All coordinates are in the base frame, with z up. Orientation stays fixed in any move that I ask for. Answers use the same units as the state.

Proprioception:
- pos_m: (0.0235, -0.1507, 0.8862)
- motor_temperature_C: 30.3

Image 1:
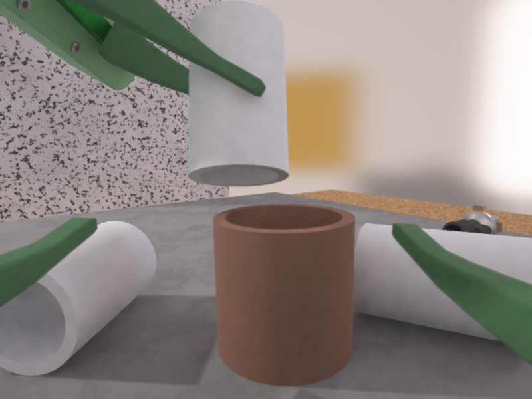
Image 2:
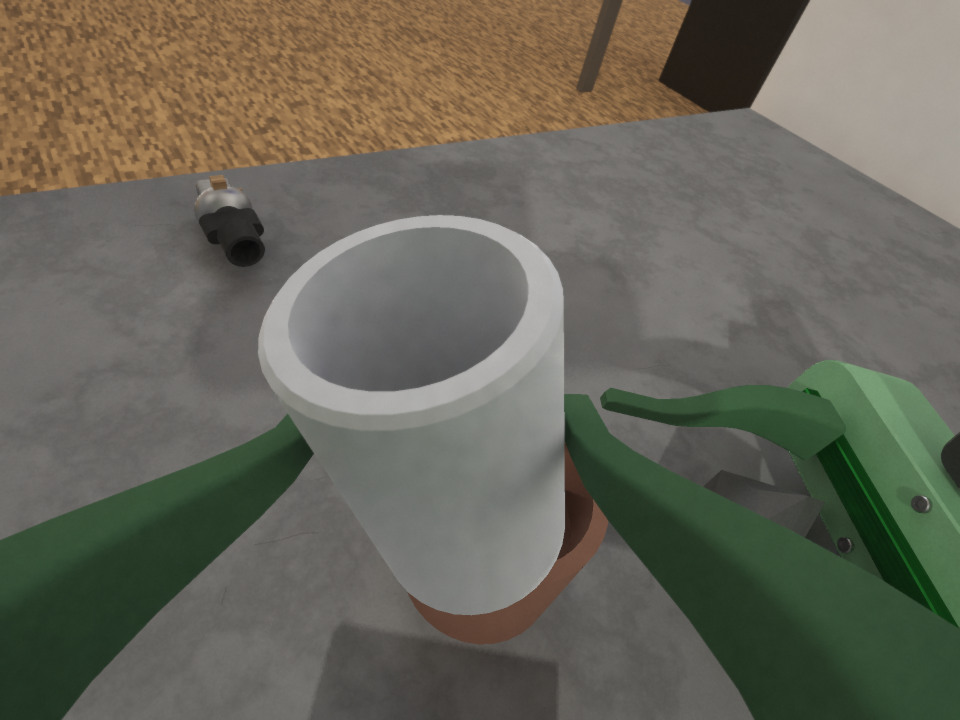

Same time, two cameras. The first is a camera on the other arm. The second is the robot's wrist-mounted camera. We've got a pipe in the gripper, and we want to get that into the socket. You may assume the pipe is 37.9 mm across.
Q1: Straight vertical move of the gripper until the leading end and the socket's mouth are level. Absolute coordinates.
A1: (0.0235, -0.1507, 0.8735)

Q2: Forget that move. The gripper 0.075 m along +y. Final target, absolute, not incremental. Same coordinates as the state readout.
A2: (0.0235, -0.0757, 0.8862)

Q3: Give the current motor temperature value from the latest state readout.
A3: 30.3 C
